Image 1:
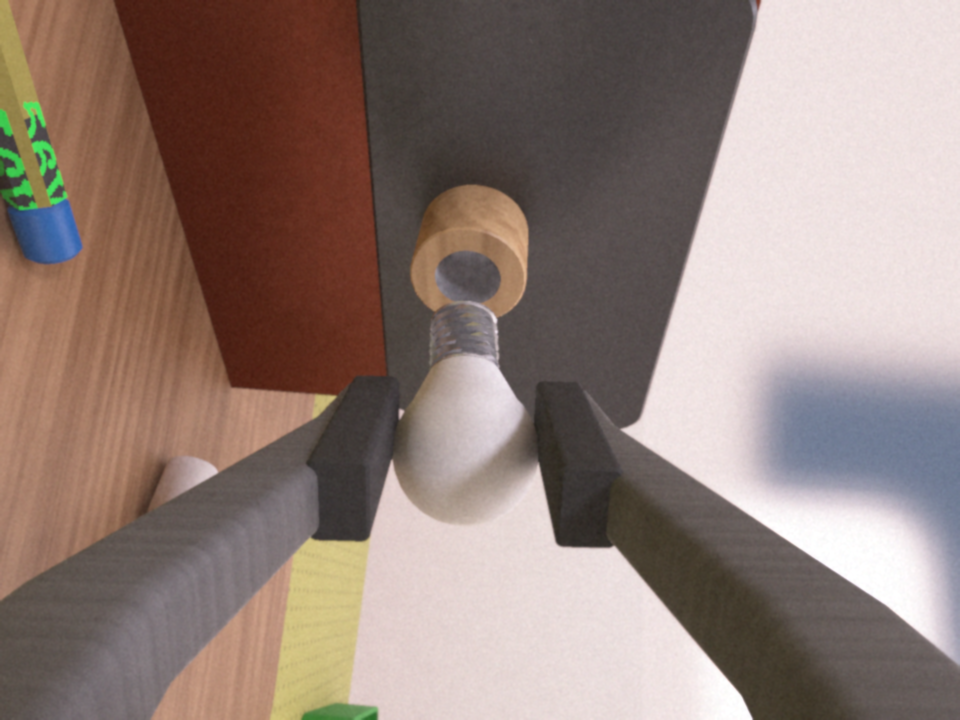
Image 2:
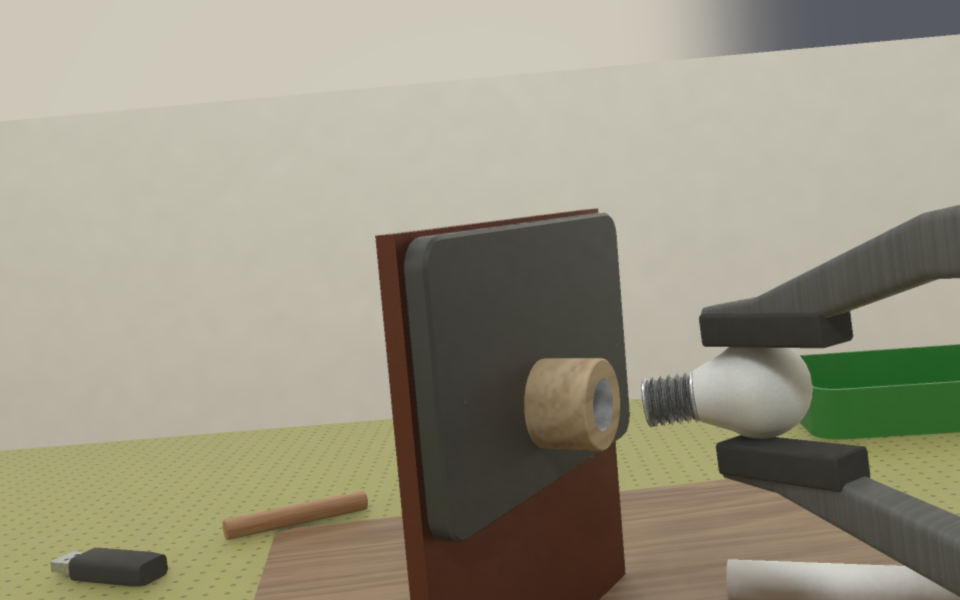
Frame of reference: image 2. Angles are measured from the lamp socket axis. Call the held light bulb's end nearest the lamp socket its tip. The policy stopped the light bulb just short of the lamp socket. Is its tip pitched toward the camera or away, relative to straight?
Its tip is pitched toward the camera.

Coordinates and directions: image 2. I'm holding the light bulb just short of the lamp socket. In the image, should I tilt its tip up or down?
Up

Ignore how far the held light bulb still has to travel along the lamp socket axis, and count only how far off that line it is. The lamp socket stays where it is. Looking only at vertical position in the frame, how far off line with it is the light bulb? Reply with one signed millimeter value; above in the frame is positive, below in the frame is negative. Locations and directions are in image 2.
+0.7 mm

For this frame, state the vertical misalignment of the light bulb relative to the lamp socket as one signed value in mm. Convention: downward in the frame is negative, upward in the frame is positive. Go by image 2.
+0.7 mm

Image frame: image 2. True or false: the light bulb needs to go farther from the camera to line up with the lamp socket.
False
